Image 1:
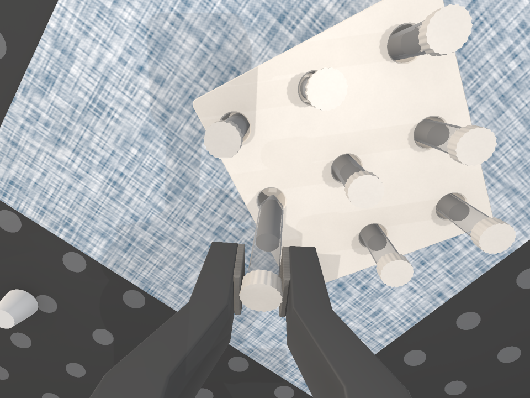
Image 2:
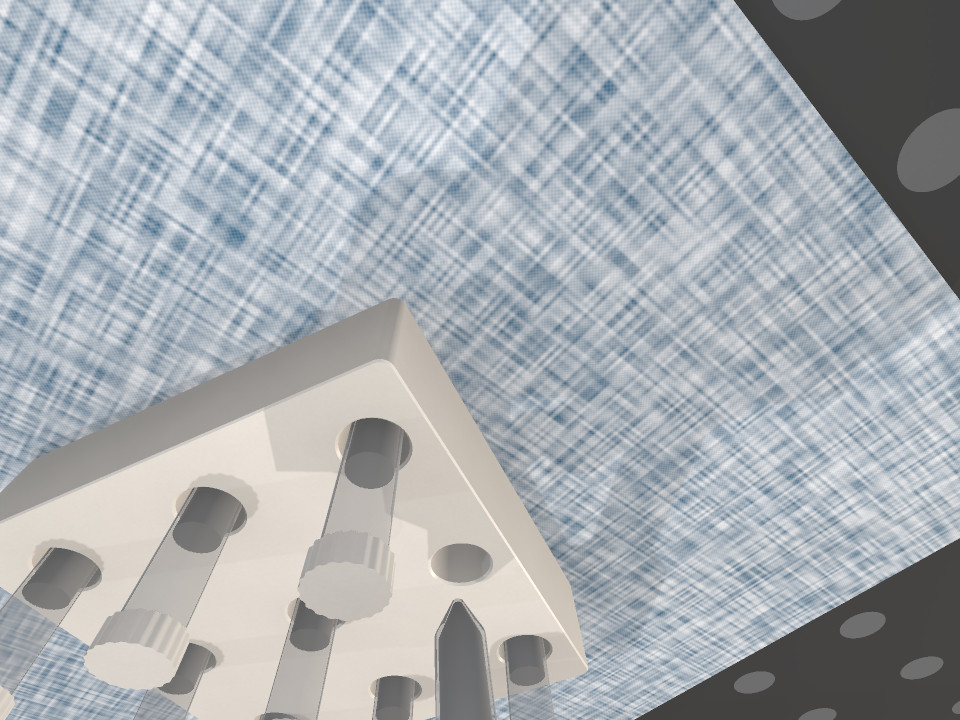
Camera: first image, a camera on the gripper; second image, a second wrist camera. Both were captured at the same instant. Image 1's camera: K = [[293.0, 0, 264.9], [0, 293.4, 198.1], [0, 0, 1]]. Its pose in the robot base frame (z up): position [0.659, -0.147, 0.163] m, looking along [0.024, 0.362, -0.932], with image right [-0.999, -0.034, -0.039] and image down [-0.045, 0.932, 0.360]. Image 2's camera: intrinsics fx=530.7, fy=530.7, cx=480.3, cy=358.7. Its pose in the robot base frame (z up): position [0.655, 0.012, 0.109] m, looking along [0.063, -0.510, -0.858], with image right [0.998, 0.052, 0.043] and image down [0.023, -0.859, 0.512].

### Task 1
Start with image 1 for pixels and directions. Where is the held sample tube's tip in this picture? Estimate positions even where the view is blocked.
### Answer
(272, 197)

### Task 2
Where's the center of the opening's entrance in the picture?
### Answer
(271, 201)

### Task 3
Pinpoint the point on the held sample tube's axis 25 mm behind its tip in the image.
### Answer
(268, 231)

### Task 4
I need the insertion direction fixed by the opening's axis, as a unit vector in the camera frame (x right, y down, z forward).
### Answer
[0.04, -0.36, 0.93]

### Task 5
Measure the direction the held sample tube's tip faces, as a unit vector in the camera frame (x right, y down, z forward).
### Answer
[0.09, -0.55, 0.83]

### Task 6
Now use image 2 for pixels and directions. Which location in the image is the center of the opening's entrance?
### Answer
(460, 565)

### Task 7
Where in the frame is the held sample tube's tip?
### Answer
(457, 603)

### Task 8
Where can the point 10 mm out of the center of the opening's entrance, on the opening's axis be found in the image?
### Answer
(461, 604)

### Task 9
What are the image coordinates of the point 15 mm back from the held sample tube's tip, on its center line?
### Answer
(461, 659)

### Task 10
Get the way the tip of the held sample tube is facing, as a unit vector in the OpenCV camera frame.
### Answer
[-0.09, -0.32, 0.94]

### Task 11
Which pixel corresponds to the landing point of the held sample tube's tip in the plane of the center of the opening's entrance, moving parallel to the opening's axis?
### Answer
(457, 578)

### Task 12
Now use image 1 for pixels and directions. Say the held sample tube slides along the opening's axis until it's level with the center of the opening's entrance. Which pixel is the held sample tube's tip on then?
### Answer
(273, 192)

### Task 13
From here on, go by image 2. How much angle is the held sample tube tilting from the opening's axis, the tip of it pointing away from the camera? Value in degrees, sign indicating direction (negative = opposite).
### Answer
12

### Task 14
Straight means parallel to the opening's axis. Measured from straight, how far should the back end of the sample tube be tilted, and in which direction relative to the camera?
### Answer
12°, away from the camera

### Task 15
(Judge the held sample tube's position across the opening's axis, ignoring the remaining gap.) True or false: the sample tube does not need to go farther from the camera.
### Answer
True

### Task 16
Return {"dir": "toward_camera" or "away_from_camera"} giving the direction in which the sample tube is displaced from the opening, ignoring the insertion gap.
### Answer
{"dir": "away_from_camera"}

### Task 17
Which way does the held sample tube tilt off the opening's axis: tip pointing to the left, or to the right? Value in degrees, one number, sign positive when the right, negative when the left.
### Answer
-3

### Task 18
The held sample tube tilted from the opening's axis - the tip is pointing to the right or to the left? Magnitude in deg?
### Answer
3° left
